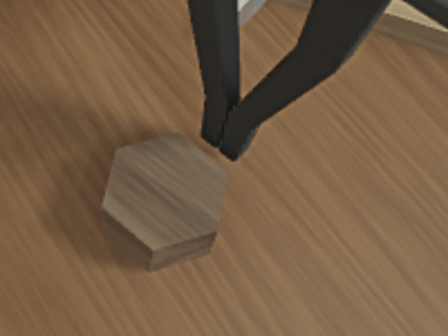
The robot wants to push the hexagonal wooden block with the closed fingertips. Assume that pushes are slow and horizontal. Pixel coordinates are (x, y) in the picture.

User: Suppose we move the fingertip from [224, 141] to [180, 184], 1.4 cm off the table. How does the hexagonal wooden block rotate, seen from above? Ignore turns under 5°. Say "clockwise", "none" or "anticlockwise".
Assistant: none
